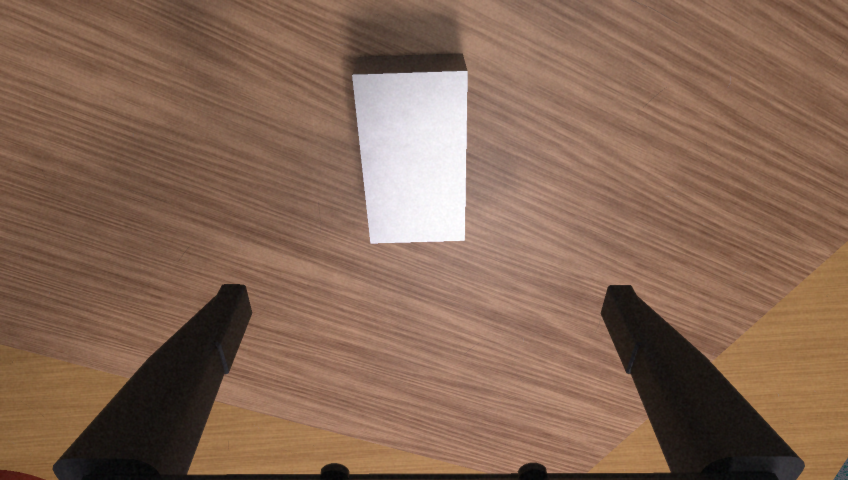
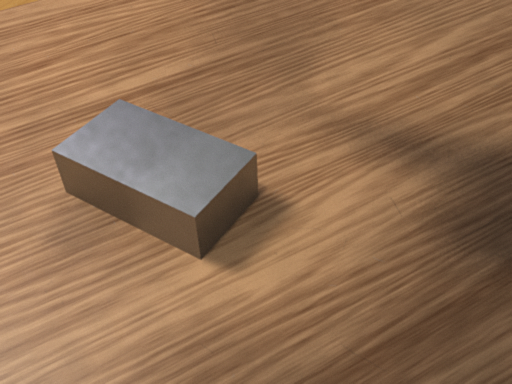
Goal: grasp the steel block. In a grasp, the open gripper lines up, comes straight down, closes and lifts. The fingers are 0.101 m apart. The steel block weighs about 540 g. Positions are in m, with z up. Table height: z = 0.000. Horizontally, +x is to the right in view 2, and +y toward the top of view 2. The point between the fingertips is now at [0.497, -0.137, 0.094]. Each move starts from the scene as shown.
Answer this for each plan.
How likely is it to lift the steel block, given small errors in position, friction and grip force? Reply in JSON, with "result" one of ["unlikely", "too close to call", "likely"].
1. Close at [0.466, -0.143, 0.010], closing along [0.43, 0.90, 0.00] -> {"result": "unlikely"}
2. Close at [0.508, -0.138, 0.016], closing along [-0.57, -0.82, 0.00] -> {"result": "likely"}
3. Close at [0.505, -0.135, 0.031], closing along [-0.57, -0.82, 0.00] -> {"result": "unlikely"}
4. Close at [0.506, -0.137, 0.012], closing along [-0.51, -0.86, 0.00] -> {"result": "likely"}
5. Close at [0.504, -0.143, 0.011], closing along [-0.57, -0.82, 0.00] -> {"result": "likely"}
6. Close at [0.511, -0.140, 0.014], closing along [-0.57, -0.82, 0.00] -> {"result": "likely"}
